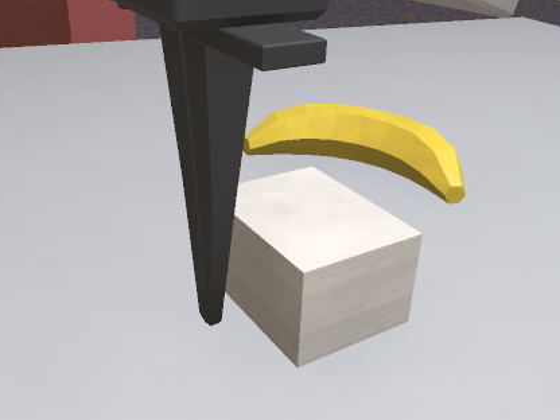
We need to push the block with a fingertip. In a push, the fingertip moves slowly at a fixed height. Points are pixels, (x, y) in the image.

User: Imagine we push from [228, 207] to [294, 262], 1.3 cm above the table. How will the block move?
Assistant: It slides along with almost no turn.
